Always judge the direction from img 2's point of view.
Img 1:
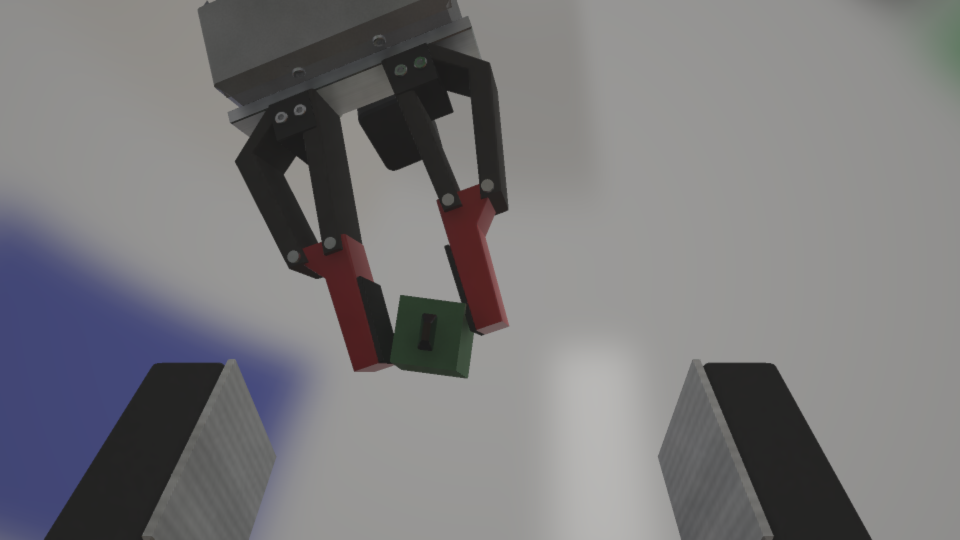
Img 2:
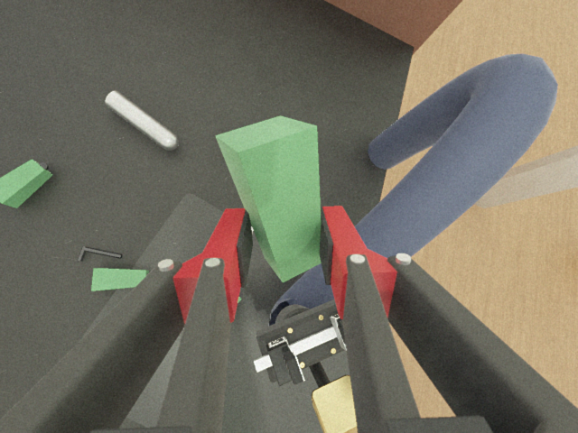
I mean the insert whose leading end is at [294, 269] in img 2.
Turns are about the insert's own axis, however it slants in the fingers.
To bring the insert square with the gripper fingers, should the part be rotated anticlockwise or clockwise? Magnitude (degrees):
Clockwise, 26°
